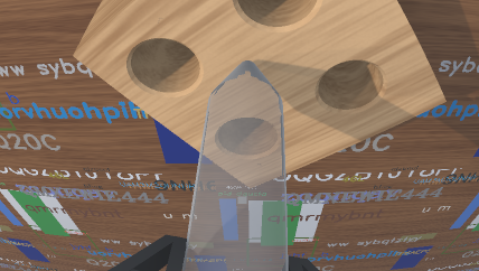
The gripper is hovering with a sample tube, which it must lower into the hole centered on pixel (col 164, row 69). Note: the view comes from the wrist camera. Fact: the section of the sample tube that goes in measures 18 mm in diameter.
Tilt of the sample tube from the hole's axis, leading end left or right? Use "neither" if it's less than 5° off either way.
neither
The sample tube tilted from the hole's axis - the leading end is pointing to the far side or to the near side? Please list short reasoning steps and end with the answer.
If it were straight, the sample tube would be seen about 40° from end-on
It's seen about 36° from end-on
Its tail end leans 40 - 36 = 4° to the near side, so its leading end points to the far side
=> Far side
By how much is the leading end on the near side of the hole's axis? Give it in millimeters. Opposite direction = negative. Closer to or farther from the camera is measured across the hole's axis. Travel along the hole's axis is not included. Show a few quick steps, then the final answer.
Leading end at (247, 67), hole at (164, 69)
Gap along the axis ≈ 2.9 mm
Pushed straight in, it lands at (247, 60)
Its miss has a component of 19.4 px to the near side
Scale that way ≈ 2.74 px/mm
Offset = 19.4 / 2.74 = 7.1 mm
=> 7.1
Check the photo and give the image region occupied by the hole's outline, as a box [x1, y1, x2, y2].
[130, 41, 199, 95]
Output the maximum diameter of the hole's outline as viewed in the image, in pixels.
70
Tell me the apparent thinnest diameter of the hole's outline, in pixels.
53
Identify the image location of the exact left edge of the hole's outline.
(130, 65)
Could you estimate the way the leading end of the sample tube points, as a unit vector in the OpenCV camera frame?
[0.06, -0.68, 0.73]
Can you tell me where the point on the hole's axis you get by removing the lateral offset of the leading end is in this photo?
(162, 76)
